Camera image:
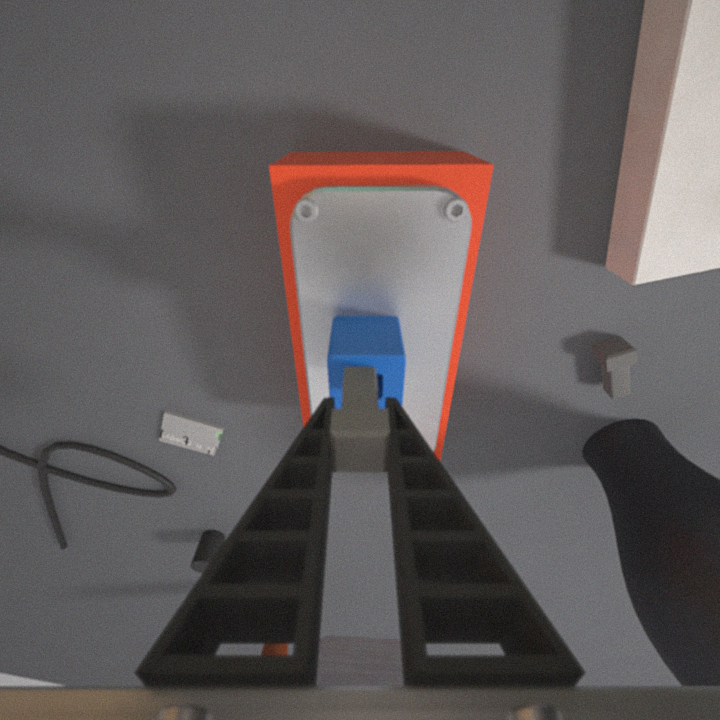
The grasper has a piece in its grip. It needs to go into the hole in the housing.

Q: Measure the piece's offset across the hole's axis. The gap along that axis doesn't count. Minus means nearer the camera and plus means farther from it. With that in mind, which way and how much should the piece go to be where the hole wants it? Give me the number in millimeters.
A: +3 mm

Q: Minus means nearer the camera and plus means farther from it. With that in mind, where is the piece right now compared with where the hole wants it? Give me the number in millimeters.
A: -3 mm

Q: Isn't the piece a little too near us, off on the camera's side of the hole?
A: Yes

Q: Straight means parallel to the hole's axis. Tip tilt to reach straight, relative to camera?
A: 3° toward the camera.

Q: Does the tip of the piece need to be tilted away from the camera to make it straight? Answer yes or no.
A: no

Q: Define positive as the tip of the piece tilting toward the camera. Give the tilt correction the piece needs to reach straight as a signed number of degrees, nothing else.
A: 3

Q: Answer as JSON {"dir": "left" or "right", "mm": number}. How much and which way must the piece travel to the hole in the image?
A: {"dir": "right", "mm": 2}
